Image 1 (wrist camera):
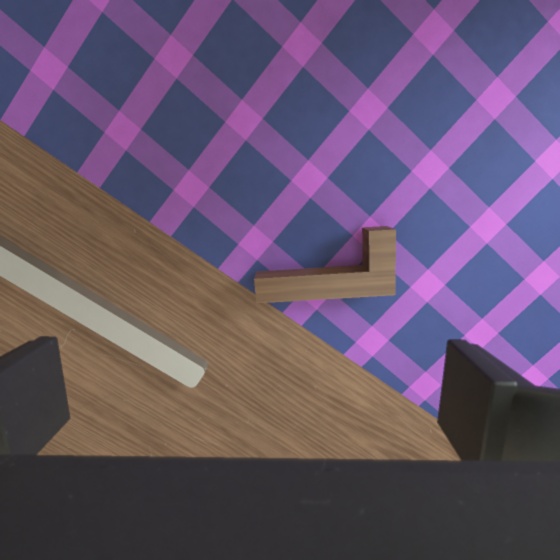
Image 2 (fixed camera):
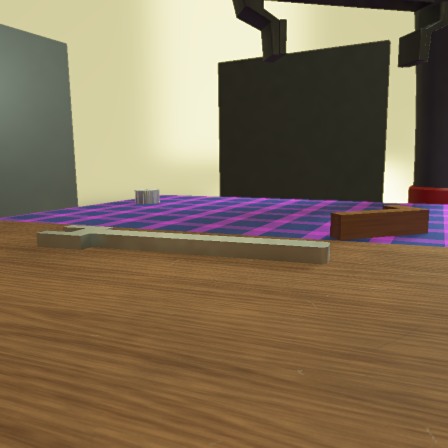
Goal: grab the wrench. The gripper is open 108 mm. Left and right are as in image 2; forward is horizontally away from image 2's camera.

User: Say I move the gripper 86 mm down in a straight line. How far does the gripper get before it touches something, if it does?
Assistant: All the way
